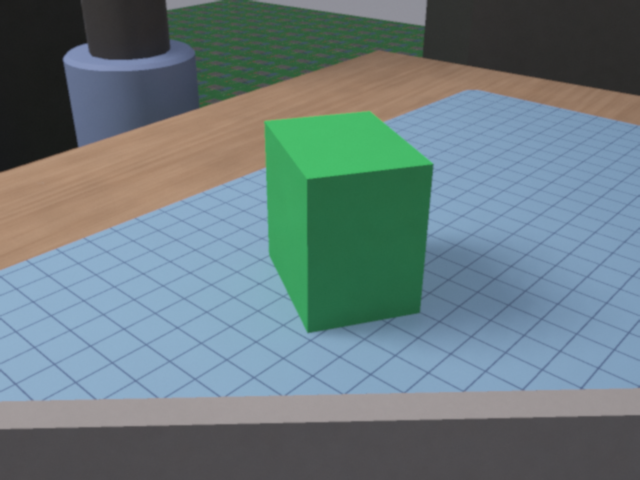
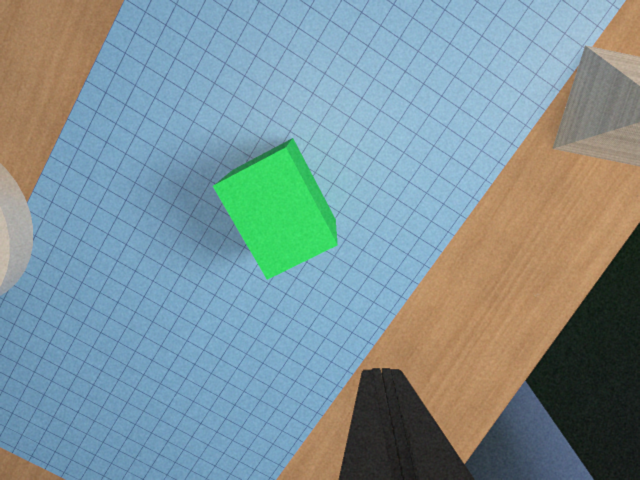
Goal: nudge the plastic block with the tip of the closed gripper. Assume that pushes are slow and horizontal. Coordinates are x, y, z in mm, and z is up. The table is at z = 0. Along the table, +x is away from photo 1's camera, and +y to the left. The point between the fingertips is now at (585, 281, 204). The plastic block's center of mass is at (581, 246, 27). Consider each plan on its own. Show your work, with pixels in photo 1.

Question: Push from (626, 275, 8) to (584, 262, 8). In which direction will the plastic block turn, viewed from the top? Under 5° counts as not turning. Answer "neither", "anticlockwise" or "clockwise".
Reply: Center of mass: (340, 215)
Path: (267, 206) to (296, 257)
Looking along the push, its line passes 14 mm right of the center of mass.
Pushing on the right turns it counterclockwise.
Answer: anticlockwise

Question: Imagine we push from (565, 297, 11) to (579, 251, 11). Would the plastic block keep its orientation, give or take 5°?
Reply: Center of mass: (340, 215)
Path: (190, 278) to (327, 258)
The line of the push goes through the center of mass.
That leaves almost no lever to turn it.
Answer: Yes

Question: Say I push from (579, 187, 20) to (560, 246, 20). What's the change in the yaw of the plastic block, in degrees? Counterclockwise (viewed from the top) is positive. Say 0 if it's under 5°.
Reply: Center of mass: (340, 215)
Path: (511, 237) to (343, 263)
Looking along the push, its line passes 20 mm left of the center of mass.
Pushing on the left turns it clockwise.
Answer: -49
